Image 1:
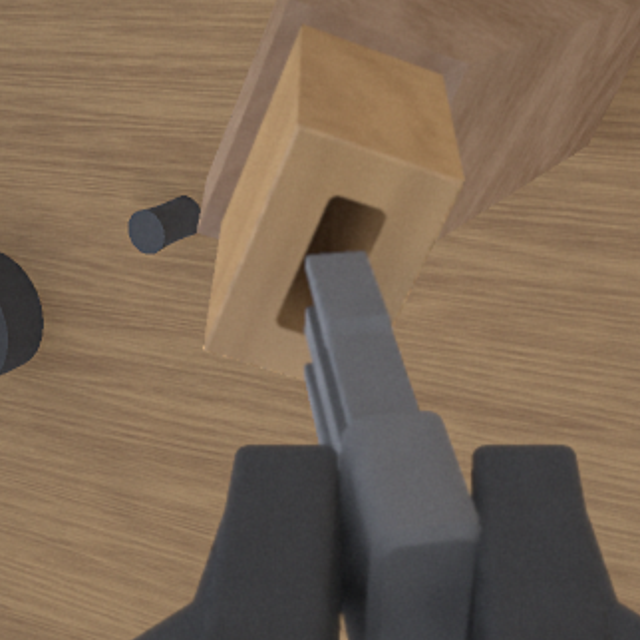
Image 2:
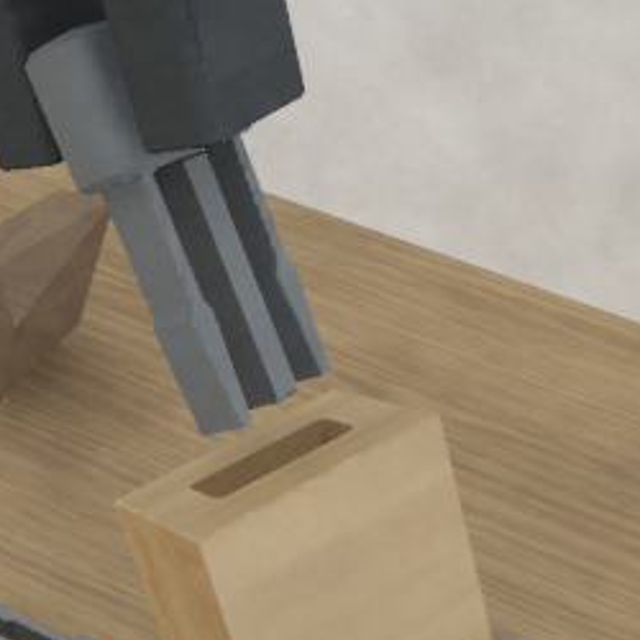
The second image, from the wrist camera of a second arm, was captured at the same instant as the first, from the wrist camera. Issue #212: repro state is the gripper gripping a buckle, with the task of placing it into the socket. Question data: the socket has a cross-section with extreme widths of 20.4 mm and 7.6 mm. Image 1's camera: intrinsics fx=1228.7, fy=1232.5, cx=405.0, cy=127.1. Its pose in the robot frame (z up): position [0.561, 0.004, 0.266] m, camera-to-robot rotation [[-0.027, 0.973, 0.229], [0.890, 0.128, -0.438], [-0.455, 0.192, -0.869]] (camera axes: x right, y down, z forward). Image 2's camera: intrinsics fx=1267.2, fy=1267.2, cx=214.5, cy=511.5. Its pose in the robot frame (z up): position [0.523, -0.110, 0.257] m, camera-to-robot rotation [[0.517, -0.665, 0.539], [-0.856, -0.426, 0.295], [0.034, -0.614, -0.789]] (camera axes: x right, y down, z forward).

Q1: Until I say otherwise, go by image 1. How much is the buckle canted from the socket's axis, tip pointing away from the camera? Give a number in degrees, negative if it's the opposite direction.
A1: -3
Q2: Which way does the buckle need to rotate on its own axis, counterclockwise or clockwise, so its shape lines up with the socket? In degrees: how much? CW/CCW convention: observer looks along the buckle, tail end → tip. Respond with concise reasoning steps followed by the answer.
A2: Across its tip, its midline runs from (305, 317) to (363, 312)
Matched to the socket, that would run from (307, 309) to (361, 320)
So it's rolled about 20° counterclockwise
Answer: Clockwise, 20°
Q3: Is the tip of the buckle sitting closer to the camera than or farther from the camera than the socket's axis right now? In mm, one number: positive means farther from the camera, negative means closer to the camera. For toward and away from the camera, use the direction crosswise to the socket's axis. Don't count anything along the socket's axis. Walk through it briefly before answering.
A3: Image 1: tip at (334, 315), socket at (330, 270)
Image 2: tip at (267, 402), socket at (272, 456)
Let g be the gap along the axis, d the offset away from image 1's camera, and s the offset to the right in image 1
s ≈ 0.5 mm
In image 1 it looks 5.4 mm out along the axis: 0.54 g + 0.84 d = 5.4
In image 2 it looks 6.4 mm out along the axis: 0.93 g + 0.28 d + 0.24 s = 6.4
Solving: g = 6.0 mm, d = 2.6 mm
Answer: 2.6
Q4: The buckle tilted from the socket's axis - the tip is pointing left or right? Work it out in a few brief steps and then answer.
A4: Tip at (334, 315)
30 mm back along its center line: (386, 499)
If it were straight, that would be at (335, 491)
The difference has a component of 50.5 px right
At about 10.1 px/mm, that's 50.5 / 10.1 = 5.0 mm
Its tail end leans asin(5.0 / 30) = 10° that way, so its tip points left
Answer: Left
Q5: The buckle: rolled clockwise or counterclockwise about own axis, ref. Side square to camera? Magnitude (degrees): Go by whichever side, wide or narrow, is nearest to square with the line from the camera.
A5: Clockwise, 14°
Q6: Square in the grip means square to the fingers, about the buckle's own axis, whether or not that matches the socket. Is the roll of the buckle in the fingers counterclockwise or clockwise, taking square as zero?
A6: Clockwise
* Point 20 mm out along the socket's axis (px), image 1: (330, 369)
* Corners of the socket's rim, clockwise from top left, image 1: (331, 192), (389, 212), (328, 342), (272, 325)
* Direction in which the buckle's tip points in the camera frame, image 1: [-0.22, -0.48, 0.85]
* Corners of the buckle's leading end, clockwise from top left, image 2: (200, 436), (289, 379), (332, 369), (243, 427)
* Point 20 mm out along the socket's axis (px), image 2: (225, 300)
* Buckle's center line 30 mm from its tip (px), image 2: (171, 161)
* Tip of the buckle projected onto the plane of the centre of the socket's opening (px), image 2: (281, 447)
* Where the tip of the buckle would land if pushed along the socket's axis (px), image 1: (334, 287)
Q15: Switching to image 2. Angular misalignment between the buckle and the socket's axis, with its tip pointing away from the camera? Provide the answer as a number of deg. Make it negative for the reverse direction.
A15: -9
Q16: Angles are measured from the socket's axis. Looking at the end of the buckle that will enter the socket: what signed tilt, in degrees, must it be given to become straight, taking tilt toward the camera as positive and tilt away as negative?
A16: -9°
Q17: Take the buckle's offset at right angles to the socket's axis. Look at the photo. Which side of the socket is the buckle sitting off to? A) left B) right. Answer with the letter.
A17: B
